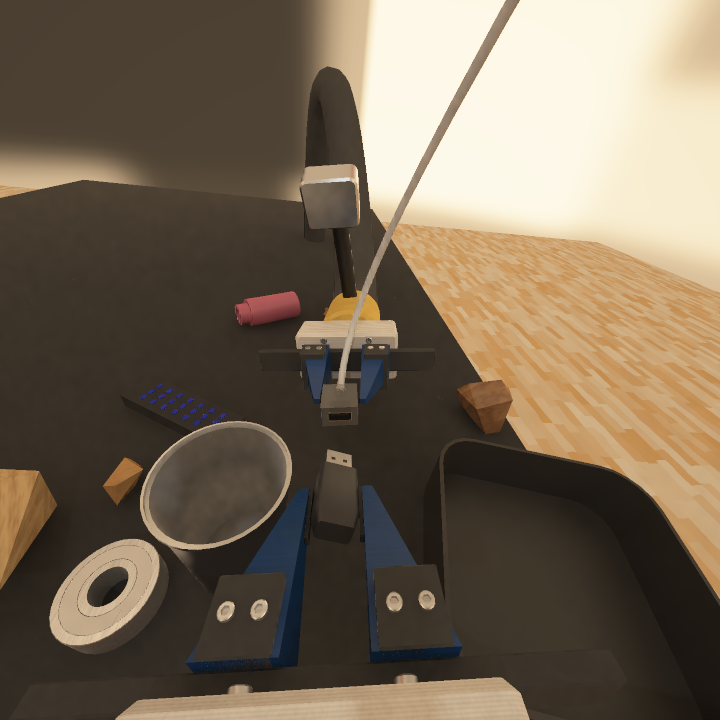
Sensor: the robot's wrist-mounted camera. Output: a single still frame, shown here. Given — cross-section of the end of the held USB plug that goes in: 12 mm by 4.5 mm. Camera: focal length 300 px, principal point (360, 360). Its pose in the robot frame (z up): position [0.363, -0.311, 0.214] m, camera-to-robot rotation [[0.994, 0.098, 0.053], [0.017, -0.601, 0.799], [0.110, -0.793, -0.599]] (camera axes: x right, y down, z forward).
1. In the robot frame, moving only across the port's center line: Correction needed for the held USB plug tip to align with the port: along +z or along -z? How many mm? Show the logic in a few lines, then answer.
Move right ≈ 0.3 mm, along [1.00, 0.05, 0.05]
Move to the far side ≈ -1.3 mm, along [0.06, -0.18, -0.98]
z: 0.3 × 0.05 + -1.3 × -0.98 = 1.3 mm
Answer: +z, 1.3 mm
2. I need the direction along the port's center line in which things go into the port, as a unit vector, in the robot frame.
[-0.04, 0.98, -0.18]
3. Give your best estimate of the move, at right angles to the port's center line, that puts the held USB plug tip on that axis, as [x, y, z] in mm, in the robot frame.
[0.2, 0.3, 1.3]
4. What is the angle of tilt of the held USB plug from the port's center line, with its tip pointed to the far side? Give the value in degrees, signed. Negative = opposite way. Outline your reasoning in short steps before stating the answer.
If it were straight, the held USB plug would be seen about 44° from end-on
It's seen about 36° from end-on
Its tail end leans 44 - 36 = 8° to the near side, so its tip points to the far side
Answer: +8
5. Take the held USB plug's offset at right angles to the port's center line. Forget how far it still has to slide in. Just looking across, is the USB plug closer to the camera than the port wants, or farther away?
farther away
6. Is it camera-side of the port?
No.
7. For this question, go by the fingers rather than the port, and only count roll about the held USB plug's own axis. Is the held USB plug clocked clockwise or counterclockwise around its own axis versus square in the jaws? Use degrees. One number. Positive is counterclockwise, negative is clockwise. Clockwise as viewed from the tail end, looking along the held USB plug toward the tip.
-19
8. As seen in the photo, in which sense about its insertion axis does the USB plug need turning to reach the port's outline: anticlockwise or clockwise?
anticlockwise
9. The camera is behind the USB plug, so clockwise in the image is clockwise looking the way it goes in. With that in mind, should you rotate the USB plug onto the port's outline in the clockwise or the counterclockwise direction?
Rotate it in the counterclockwise direction.
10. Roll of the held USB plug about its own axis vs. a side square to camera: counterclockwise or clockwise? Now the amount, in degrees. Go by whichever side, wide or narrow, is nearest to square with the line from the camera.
Clockwise, 14°
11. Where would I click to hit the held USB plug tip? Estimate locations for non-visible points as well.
(338, 455)
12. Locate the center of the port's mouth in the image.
(339, 416)
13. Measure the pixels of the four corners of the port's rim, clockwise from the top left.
(328, 413), (350, 412), (351, 419), (329, 420)
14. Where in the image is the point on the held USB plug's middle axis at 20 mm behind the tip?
(336, 486)
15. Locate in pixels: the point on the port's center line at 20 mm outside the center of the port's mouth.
(339, 441)
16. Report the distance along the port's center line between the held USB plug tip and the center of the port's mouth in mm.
28.0 mm
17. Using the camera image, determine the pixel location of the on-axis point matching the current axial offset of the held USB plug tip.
(338, 453)
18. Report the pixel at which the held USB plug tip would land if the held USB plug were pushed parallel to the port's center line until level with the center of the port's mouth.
(339, 418)
